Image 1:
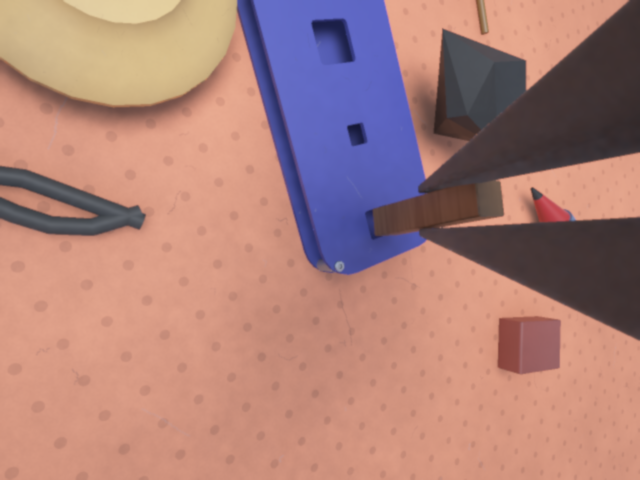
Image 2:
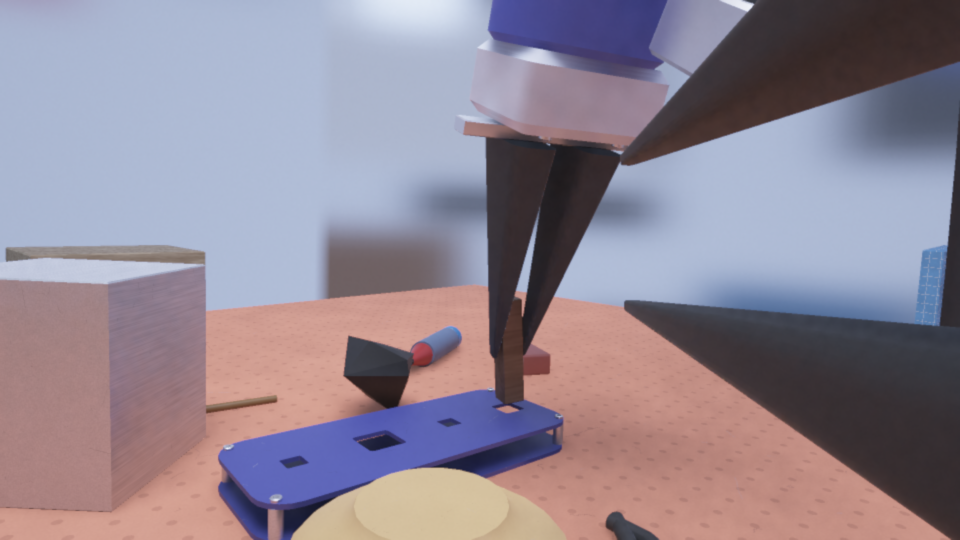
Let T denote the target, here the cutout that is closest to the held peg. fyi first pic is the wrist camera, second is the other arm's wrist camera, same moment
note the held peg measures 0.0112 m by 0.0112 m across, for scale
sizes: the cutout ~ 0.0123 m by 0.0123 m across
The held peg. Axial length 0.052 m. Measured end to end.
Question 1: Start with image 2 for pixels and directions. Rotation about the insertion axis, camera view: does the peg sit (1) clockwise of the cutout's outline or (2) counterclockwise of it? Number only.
1

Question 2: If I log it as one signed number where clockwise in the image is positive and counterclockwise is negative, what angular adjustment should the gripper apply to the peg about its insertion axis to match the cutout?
-16°

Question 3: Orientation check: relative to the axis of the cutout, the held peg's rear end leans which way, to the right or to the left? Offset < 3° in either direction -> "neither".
Left

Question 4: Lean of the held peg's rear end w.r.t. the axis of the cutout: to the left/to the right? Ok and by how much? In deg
Left, 4°

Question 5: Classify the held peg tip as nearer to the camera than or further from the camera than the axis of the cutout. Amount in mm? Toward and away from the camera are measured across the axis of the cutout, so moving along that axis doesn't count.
Nearer, 0.9 mm

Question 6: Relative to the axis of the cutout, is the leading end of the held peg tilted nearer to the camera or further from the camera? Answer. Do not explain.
Further

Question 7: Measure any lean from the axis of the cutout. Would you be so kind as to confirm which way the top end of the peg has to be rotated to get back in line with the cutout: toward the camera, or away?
Away

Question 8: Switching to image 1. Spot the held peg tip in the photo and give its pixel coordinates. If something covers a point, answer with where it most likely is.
[384, 222]

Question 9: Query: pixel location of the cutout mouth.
[379, 222]

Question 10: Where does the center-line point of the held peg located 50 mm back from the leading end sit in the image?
[485, 199]

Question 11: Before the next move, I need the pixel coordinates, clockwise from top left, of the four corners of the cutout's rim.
[364, 211], [386, 204], [393, 232], [371, 240]

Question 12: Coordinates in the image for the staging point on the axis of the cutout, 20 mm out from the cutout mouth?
[412, 219]

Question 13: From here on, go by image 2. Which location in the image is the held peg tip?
[509, 399]

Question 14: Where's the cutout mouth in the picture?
[507, 407]

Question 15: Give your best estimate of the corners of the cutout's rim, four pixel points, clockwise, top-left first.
[490, 406], [508, 402], [525, 408], [507, 413]

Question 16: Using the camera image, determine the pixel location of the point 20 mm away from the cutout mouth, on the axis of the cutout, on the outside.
[509, 368]

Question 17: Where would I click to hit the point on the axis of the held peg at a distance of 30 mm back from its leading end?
[508, 341]

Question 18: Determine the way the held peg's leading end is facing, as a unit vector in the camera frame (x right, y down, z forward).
[0.03, 0.99, 0.16]

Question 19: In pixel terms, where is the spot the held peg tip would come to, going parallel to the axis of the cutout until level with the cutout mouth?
[509, 408]

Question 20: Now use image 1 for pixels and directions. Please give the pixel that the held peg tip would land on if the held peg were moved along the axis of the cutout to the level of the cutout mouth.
[377, 222]

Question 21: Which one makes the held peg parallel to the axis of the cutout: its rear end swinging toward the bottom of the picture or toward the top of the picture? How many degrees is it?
Down, 6°

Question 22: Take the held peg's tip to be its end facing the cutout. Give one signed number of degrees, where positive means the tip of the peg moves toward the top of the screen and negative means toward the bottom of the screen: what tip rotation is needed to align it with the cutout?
6
